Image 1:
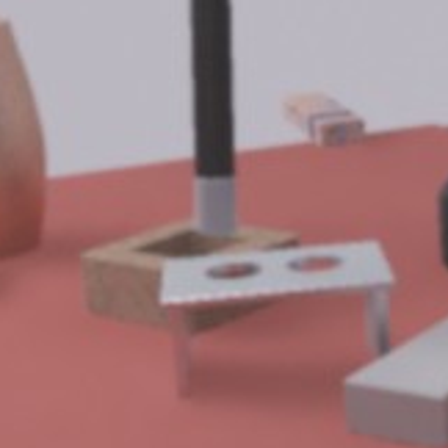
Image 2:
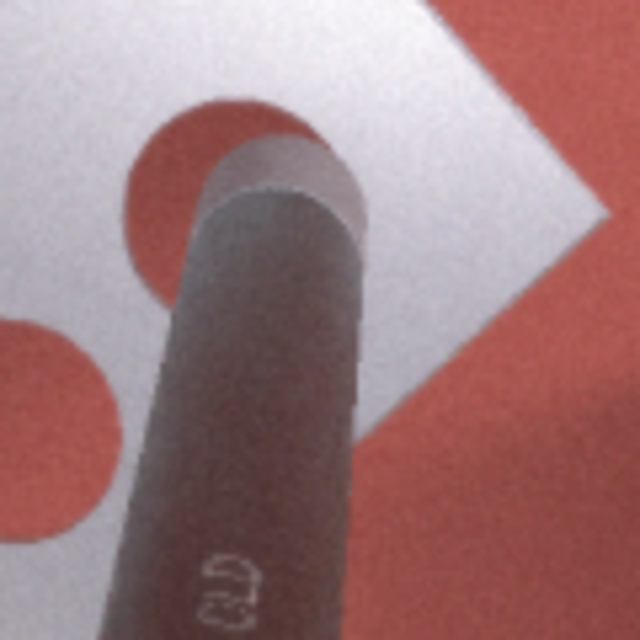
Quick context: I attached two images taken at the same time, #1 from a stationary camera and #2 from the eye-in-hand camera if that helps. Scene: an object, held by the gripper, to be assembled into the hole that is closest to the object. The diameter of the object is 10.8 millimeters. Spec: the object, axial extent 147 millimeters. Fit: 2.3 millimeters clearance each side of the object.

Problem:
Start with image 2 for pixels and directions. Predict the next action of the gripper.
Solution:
Tilt the object's rear end 5° up in the image, pivoting on its leading end. Move the object 3 mm left and 2 mm down in the image. Then push it straight in.
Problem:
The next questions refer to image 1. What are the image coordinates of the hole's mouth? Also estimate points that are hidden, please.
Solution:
(233, 270)
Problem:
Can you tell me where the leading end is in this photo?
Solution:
(216, 232)
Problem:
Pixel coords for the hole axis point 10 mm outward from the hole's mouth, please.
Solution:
(231, 233)
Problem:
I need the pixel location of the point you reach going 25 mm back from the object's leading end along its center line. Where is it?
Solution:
(214, 136)
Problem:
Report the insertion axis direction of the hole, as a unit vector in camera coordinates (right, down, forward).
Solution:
[0.07, 0.99, 0.12]
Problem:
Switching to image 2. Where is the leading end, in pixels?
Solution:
(282, 217)
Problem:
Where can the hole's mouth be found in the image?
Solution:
(237, 218)
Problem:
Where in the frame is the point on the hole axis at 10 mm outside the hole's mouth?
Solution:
(228, 244)
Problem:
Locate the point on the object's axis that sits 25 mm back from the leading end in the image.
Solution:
(266, 326)
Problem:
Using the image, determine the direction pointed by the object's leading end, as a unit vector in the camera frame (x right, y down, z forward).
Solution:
[0.03, -0.48, 0.88]
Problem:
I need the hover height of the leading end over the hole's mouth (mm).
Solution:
10
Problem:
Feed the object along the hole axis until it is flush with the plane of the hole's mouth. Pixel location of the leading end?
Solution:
(289, 192)
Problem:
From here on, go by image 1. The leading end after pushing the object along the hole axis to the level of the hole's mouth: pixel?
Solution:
(219, 270)
